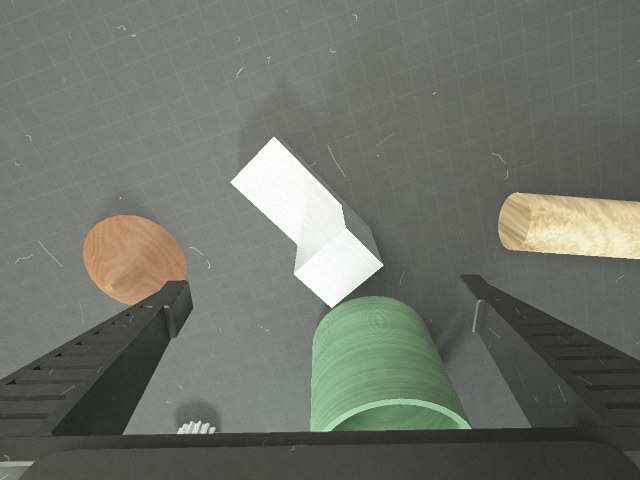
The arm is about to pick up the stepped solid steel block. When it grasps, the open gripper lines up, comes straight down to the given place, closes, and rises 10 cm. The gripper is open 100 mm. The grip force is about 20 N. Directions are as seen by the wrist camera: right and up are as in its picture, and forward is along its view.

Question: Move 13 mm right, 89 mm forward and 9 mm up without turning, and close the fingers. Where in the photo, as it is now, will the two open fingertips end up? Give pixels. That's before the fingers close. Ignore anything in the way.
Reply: (262, 258) and (423, 255)

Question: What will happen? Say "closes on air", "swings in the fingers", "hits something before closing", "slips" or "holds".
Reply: slips
